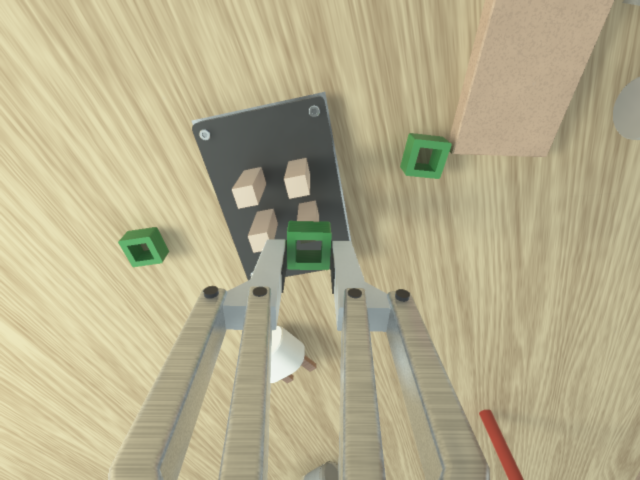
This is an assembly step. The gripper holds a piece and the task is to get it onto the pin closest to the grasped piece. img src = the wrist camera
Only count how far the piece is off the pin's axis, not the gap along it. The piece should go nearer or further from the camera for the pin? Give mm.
Nearer, 2.0 mm.

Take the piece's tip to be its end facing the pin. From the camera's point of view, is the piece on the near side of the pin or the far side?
The far side.

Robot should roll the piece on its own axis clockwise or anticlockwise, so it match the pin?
anticlockwise
